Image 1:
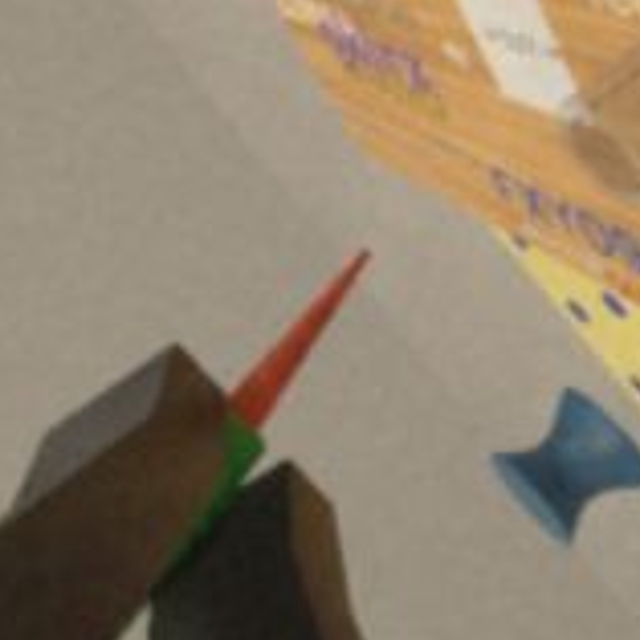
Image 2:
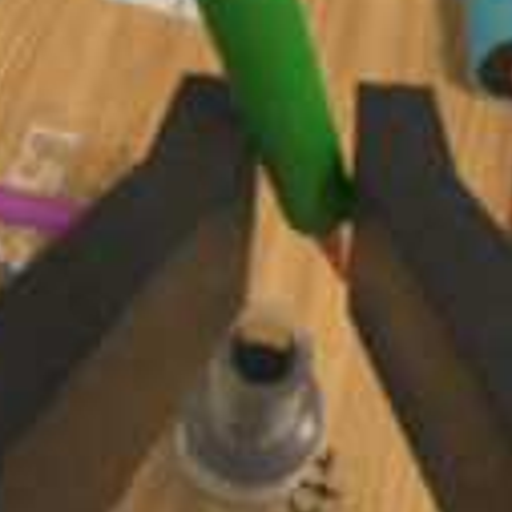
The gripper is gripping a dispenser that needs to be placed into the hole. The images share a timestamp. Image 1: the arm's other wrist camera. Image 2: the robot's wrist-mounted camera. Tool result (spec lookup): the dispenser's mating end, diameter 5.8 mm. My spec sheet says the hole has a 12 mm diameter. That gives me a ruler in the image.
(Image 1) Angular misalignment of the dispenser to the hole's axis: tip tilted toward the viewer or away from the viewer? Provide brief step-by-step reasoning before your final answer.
If it were straight, the dispenser would be seen about 79° from end-on
It's seen about 83° from end-on
Its tail end leans 83 - 79 = 4° away from the viewer, so its tip points toward the viewer
Answer: Toward
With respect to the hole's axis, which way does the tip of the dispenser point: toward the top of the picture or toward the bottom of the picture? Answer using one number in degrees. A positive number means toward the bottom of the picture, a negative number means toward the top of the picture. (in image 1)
-14
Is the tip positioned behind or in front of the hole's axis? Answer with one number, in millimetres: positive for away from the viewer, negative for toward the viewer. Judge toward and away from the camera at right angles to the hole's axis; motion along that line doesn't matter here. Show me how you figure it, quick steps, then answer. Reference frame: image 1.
Image 1: tip at [367, 251], hole at [603, 157]
Image 2: tip at [343, 279], hole at [263, 350]
Let g be the gap along the axis, d the offset away from image 1's camera, and s the offset downward in image 1
s ≈ -9.2 mm
In image 1 it looks 28.0 mm out along the axis: 0.92 g + 0.38 d + 0.01 s = 28.0
In image 2 it looks 12.5 mm out along the axis: 0.33 g + 0.79 d - 0.51 s = 12.5
Solving: g = 32.0 mm, d = -3.5 mm
Answer: -3.5
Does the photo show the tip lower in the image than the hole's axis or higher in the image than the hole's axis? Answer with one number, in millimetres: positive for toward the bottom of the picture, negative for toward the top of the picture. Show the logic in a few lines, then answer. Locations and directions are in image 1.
Tip at [367, 251], hole at [603, 157]
Gap along the axis ≈ 31.9 mm
Pushed straight in, it lands at [564, 95]
Its miss has a component of 73.1 px toward the top of the picture
Scale that way ≈ 7.96 px/mm
Offset = 73.1 / 7.96 = 9.2 mm
Answer: -9.2
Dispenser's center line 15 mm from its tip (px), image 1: [294, 346]
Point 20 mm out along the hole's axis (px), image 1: [483, 253]
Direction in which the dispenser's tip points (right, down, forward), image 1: [0.61, -0.79, 0.00]
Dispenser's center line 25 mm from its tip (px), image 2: [319, 209]
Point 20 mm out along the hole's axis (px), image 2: [272, 306]
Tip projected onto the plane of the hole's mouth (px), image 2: [320, 352]
